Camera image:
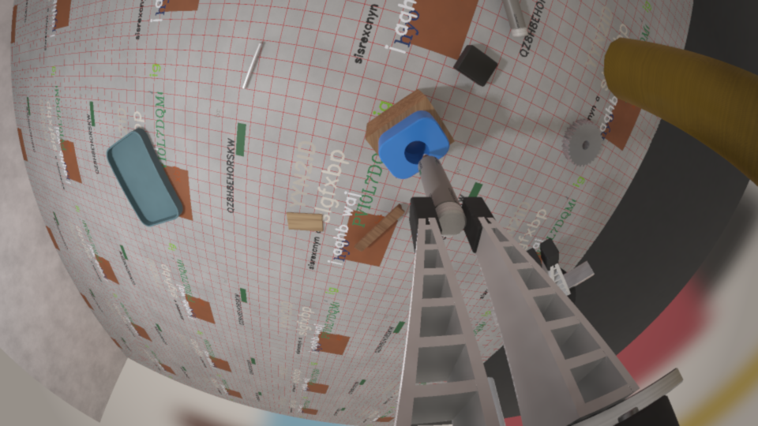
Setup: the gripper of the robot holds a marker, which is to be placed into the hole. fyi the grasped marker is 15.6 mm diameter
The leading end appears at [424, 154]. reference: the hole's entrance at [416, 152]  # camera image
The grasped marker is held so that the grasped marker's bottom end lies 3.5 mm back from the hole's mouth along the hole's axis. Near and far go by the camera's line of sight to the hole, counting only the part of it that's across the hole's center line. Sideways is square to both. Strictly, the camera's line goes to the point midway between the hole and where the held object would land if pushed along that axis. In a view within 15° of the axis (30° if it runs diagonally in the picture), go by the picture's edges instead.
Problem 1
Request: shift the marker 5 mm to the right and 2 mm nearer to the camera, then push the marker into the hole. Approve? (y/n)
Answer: No. That move goes the wrong way. Move the marker 5 mm to the left and 2 mm nearer to the camera. Then push it straight in.
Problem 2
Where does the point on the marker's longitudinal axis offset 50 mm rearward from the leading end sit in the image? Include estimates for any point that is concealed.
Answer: [437, 186]
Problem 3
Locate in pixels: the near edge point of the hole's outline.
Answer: [412, 141]
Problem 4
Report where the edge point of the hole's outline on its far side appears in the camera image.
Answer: [421, 163]
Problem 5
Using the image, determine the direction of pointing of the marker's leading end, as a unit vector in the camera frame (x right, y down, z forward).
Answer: [0.01, -0.54, 0.84]
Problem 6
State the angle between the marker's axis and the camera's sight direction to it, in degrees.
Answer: 23°
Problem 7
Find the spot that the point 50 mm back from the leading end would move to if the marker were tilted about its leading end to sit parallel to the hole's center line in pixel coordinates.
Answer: [438, 186]
